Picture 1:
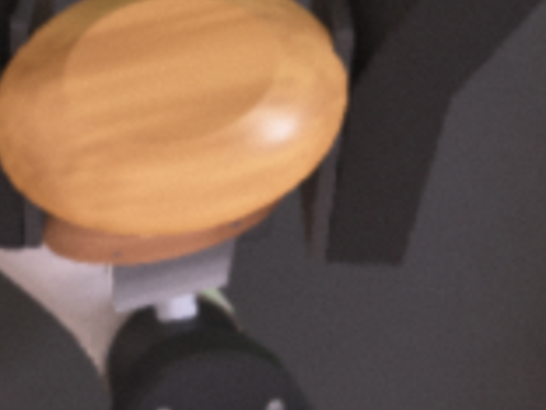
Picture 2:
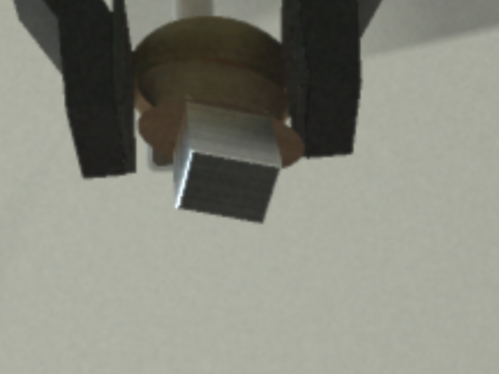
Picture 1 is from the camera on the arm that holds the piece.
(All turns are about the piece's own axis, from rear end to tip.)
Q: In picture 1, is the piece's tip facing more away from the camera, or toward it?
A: Away

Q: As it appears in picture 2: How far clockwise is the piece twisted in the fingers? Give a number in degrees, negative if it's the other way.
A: 18

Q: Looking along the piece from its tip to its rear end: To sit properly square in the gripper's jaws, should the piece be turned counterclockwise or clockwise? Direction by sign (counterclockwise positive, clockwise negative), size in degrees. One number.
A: 18
